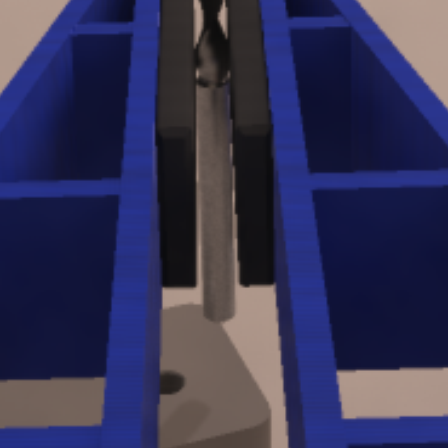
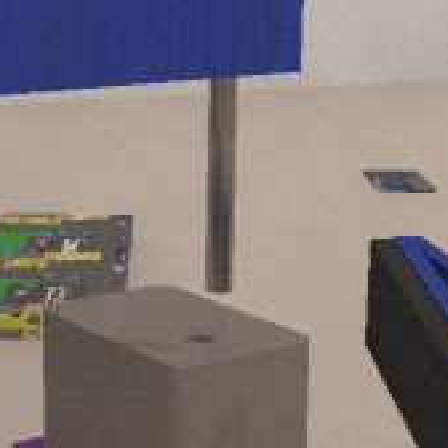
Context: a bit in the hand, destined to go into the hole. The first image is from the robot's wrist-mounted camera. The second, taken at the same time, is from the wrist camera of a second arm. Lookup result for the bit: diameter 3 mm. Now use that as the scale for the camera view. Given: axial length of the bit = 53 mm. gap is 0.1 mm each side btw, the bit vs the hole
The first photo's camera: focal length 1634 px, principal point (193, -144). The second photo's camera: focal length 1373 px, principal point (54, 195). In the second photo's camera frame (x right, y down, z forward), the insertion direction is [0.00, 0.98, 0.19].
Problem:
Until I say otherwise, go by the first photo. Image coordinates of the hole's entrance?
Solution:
(166, 382)
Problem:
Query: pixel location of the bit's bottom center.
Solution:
(219, 314)
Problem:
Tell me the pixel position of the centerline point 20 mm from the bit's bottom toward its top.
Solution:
(213, 115)
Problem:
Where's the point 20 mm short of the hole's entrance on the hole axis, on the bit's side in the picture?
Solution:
(157, 188)
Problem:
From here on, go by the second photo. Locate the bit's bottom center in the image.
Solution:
(219, 291)
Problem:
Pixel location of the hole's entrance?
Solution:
(198, 338)
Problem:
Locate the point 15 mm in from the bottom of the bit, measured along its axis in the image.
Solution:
(222, 152)
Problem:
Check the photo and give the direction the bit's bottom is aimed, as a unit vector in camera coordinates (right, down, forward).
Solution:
[0.00, 0.98, 0.19]
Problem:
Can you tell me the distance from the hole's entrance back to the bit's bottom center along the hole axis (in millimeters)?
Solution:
6.7
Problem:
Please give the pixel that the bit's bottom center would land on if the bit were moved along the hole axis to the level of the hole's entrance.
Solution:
(217, 351)
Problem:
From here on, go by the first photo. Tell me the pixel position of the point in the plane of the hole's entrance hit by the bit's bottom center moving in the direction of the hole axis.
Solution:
(221, 377)
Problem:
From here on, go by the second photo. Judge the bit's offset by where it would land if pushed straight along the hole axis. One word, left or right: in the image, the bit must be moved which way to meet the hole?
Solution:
left
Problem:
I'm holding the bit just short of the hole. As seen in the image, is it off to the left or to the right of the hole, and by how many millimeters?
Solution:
To the right, 2.1 mm
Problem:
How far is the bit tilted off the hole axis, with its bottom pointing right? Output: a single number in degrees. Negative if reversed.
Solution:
0.0
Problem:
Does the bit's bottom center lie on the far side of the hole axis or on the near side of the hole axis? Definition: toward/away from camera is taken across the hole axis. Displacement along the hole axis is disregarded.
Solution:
near side
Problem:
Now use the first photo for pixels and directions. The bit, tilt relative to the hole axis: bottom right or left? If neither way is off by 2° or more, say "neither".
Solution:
neither
